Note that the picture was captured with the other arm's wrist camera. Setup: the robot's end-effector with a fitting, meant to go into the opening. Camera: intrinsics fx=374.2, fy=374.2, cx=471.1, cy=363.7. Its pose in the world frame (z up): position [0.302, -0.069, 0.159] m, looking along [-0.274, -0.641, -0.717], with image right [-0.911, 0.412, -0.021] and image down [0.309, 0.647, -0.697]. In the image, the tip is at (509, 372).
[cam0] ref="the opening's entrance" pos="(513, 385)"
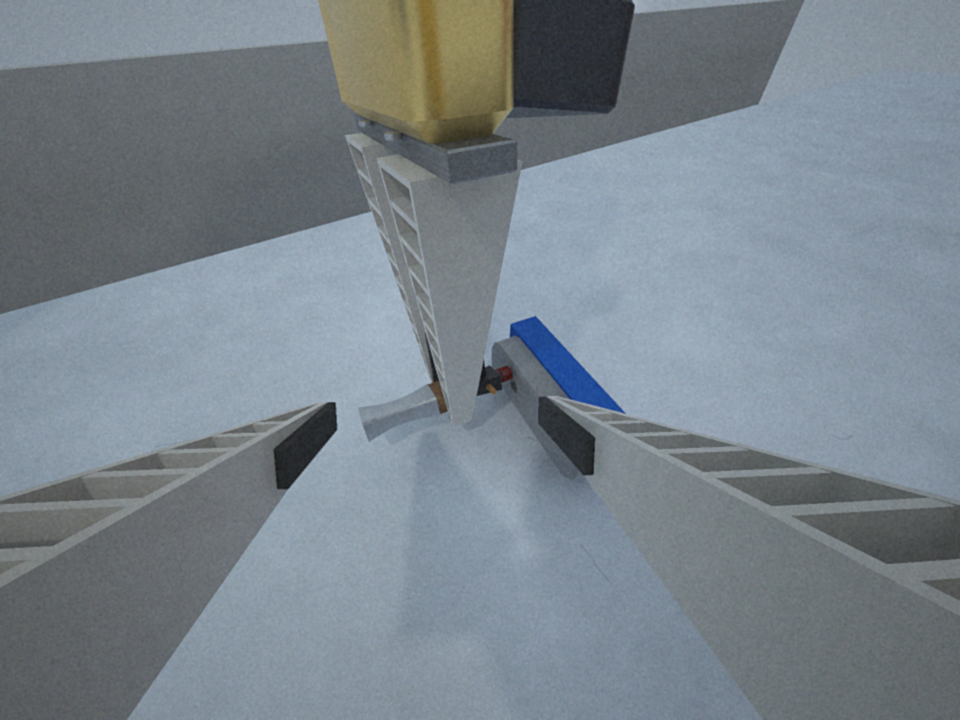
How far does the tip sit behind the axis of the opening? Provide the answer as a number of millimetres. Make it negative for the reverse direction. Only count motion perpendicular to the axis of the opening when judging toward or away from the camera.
-1.6
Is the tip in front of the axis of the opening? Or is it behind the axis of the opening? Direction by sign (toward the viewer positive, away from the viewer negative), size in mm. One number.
+1.6
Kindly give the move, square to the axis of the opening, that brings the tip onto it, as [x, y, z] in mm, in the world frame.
[0.0, 4.7, -5.6]
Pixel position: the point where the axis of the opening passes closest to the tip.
(513, 385)
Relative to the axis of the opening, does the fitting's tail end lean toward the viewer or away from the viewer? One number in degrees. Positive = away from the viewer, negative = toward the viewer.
0
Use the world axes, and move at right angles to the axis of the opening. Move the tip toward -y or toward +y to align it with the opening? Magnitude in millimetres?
4.7 mm +y
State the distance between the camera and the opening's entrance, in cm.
19.0 cm
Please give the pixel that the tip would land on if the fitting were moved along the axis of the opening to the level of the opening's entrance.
(509, 372)
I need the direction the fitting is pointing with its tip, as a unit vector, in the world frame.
[-1.00, 0.00, 0.00]
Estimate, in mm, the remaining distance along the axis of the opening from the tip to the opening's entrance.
0.1 mm
